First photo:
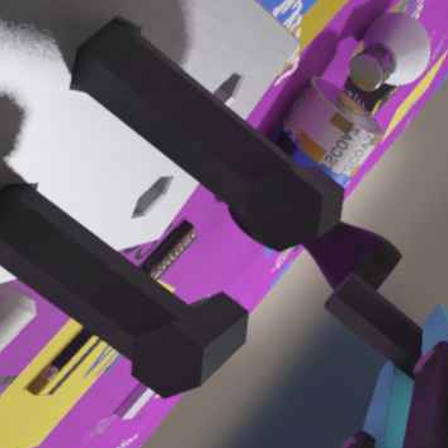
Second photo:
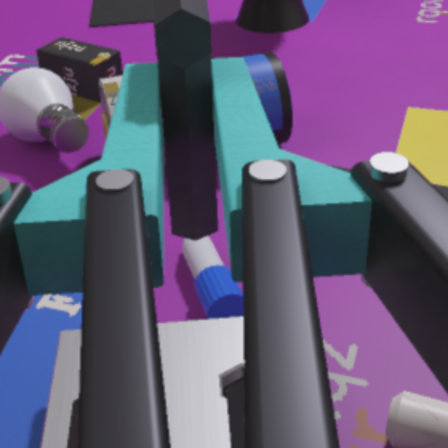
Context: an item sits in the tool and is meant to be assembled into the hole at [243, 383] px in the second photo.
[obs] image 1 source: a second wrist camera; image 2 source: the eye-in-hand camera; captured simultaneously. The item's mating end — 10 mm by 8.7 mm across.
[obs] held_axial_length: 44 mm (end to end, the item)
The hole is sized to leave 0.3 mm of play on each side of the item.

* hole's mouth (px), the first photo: [152, 196]
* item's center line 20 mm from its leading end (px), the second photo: [188, 133]

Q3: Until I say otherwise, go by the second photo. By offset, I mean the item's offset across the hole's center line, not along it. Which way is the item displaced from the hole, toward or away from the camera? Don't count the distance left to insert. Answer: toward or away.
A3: away

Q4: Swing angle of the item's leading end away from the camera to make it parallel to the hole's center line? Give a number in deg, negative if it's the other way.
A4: 0

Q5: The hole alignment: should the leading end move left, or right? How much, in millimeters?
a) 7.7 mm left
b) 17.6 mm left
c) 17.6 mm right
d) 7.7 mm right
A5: d
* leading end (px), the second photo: [194, 227]
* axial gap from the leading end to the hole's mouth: 38.5 mm
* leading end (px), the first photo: [337, 288]
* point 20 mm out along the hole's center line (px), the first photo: [236, 262]
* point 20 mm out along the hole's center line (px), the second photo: [240, 312]
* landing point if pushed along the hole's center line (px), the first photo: [183, 165]
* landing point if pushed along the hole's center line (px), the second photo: [206, 372]
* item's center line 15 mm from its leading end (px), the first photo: [392, 333]

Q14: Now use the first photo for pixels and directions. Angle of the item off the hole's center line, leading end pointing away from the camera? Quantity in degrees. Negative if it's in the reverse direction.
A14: 0
